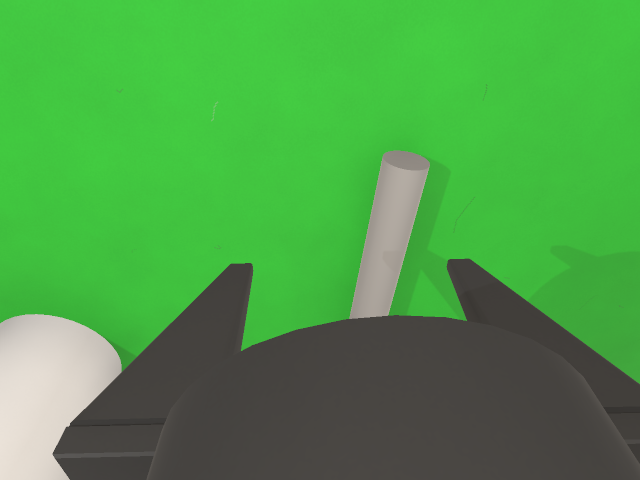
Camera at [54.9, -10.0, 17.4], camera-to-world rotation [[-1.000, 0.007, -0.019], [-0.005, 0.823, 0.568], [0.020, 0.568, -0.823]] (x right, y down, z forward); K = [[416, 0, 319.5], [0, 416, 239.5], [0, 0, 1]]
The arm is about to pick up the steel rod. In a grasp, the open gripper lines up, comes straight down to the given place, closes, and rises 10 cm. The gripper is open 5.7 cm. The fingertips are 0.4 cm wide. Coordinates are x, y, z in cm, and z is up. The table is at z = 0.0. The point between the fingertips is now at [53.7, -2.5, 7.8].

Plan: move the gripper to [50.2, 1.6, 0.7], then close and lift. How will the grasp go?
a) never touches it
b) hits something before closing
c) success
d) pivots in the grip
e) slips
c

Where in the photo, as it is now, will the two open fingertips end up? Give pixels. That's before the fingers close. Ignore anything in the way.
[349, 242] and [465, 240]
